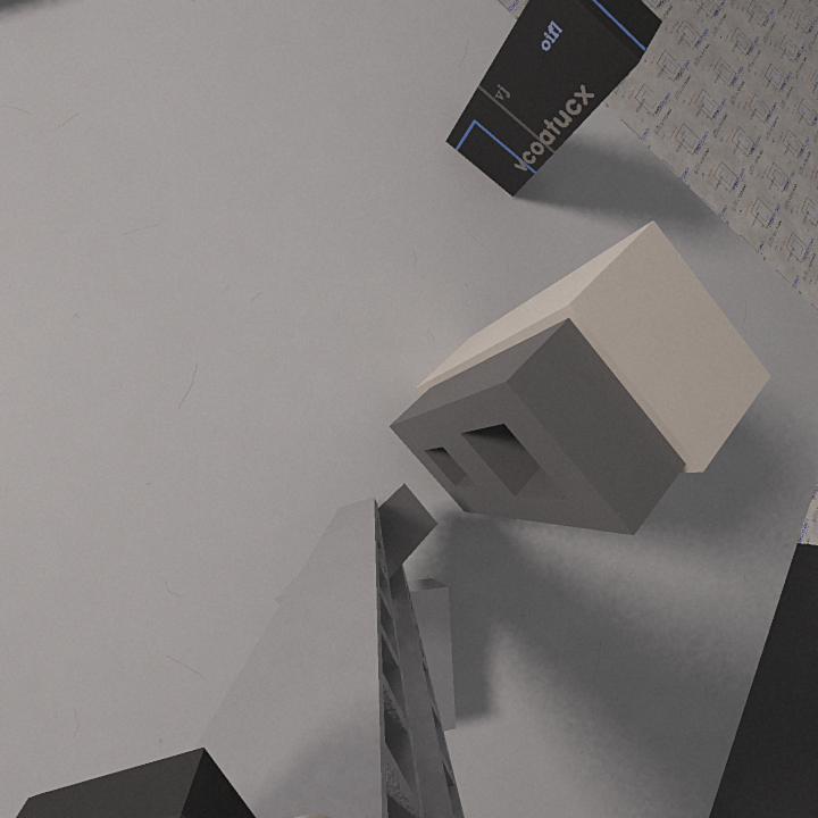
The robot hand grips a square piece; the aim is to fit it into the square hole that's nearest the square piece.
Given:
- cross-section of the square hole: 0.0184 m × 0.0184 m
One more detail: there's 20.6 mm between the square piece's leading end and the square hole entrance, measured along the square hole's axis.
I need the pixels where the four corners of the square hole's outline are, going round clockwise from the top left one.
(423, 450), (442, 446), (478, 487), (455, 486)
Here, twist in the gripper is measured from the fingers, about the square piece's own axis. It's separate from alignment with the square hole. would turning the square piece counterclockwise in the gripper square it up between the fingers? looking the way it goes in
no
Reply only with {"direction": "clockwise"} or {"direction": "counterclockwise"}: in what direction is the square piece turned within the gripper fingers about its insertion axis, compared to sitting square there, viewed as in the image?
{"direction": "counterclockwise"}
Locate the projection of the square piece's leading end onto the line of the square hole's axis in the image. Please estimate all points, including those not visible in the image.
(409, 509)
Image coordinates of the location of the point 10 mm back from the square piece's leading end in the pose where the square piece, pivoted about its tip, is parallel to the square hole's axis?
(388, 531)
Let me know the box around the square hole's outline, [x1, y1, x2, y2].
[423, 446, 478, 487]
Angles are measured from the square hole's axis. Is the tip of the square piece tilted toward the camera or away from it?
away
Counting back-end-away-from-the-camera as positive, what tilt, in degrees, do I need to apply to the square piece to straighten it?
22 degrees
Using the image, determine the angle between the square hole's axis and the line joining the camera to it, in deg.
72
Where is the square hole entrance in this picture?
(449, 467)
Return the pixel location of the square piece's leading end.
(408, 510)
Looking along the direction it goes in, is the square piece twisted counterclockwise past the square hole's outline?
Yes.
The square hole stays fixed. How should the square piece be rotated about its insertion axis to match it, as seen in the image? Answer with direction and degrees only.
clockwise 6 degrees
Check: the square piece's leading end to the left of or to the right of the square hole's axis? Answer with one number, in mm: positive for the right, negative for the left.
-0.2
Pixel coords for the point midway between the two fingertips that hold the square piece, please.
(371, 537)
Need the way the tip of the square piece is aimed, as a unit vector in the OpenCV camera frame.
[0.59, -0.48, 0.65]
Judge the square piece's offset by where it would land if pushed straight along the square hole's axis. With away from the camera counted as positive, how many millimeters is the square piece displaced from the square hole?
3.6 mm
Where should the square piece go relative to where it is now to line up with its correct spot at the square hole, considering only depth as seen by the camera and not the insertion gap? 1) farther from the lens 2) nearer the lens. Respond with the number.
2
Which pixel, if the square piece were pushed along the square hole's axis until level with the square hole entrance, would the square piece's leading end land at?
(447, 469)
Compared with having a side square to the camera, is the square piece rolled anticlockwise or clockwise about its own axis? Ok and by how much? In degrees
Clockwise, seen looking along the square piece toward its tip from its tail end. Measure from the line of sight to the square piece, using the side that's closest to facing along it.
10 deg clockwise
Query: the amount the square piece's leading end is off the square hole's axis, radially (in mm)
3.6
